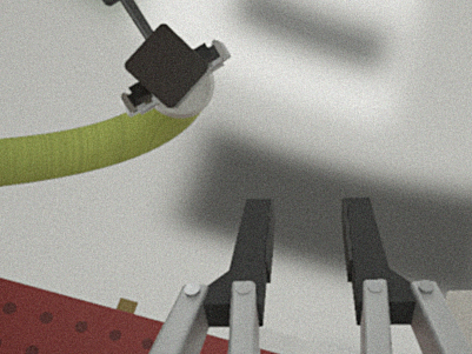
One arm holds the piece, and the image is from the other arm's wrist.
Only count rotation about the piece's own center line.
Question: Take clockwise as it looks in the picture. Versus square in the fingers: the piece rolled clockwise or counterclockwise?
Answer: counterclockwise
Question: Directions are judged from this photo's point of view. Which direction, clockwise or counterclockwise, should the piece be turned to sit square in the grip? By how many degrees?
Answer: clockwise, 15.3°
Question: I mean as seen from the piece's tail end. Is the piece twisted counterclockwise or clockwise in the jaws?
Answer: clockwise
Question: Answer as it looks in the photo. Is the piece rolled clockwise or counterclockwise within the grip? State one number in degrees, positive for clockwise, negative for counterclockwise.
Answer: -15.3
